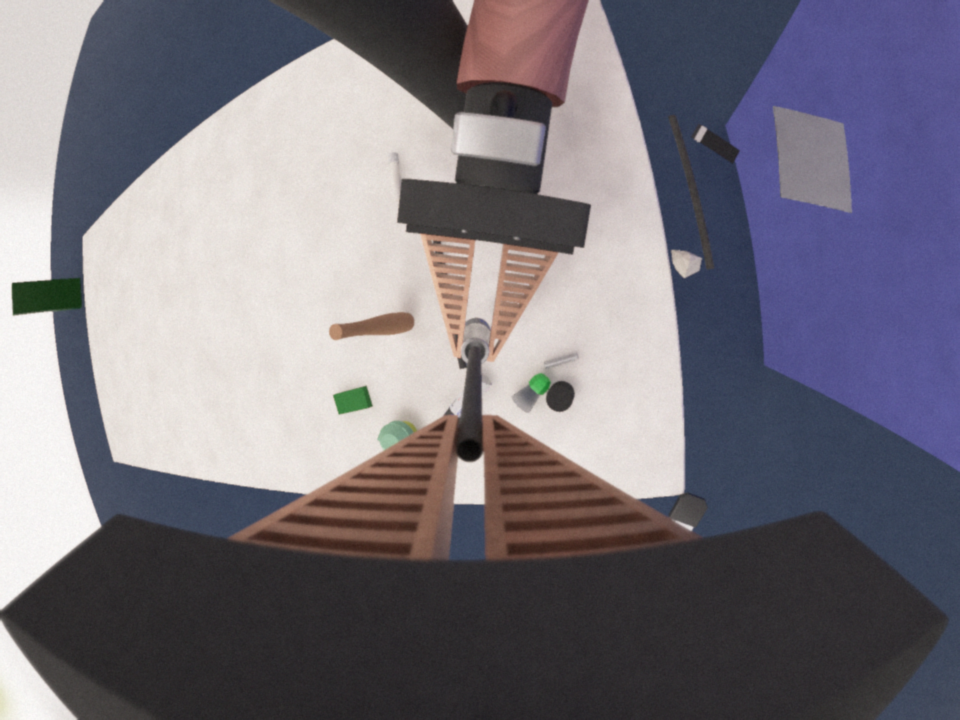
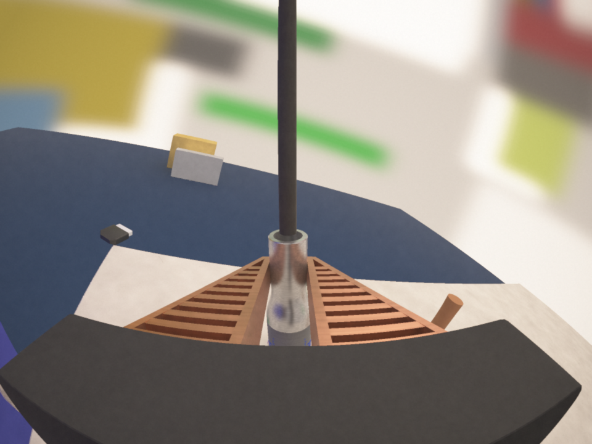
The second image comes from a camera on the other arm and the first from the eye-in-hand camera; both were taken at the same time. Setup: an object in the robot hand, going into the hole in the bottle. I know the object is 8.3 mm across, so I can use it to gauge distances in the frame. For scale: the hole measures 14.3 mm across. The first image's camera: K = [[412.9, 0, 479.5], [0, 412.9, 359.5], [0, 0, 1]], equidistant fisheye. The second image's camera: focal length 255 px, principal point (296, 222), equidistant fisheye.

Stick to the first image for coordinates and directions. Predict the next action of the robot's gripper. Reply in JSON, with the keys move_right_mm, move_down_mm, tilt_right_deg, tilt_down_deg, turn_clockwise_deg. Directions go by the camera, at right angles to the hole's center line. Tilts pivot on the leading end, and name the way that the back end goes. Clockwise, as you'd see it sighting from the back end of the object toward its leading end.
{"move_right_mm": 0.0, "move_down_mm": 0.0, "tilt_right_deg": 0, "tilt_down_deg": 0, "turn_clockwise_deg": 0}
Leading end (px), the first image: (475, 352)
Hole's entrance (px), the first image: (475, 351)
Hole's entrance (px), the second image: (287, 235)
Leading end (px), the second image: (287, 232)
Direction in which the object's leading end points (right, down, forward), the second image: [0.00, 0.94, 0.34]
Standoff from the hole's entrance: 2 mm
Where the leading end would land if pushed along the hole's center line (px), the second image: (287, 235)
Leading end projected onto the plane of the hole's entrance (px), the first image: (475, 351)
